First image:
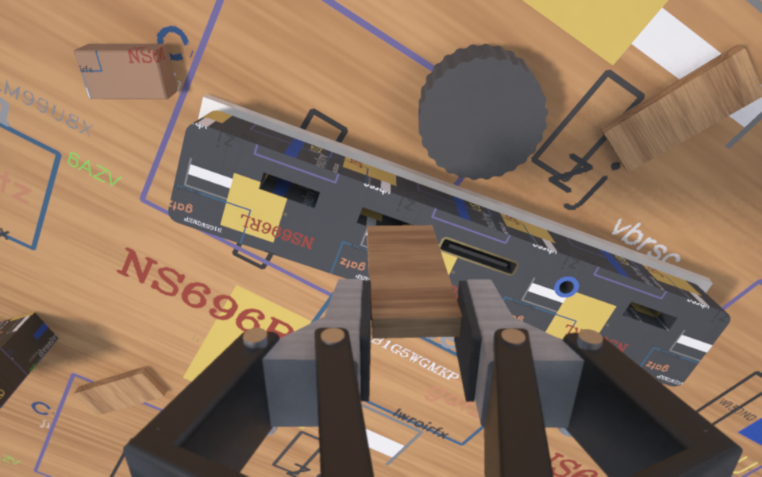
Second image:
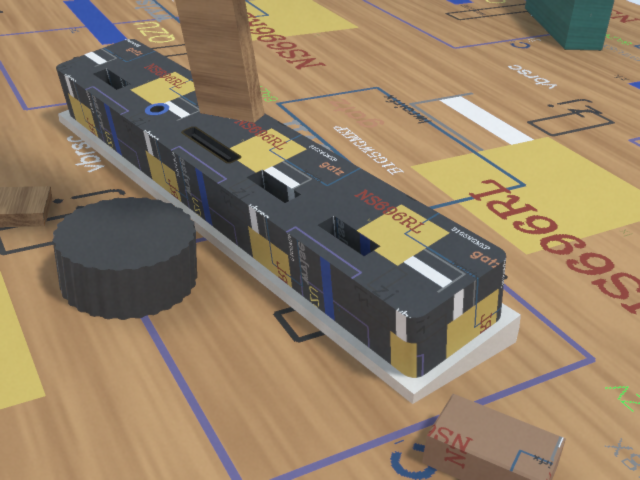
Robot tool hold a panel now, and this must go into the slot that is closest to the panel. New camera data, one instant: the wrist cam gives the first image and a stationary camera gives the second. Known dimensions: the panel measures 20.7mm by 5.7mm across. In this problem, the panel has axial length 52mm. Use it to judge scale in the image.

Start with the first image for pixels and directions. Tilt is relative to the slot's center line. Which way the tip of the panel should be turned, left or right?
It should be turned to the right.

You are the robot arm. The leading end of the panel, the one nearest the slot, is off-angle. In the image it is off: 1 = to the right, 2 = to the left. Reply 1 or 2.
2

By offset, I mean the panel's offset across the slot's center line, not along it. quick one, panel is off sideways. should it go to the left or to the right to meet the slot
to the left

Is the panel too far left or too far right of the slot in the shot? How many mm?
Right, 4 mm

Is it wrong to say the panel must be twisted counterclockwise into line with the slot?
Yes

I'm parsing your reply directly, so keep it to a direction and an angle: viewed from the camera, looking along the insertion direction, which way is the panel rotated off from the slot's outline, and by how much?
counterclockwise 20.1°

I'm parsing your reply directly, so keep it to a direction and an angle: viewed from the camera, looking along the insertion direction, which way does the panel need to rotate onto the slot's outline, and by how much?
clockwise 20.1°

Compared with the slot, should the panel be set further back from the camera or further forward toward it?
Further back

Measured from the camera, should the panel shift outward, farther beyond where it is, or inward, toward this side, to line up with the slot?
Outward
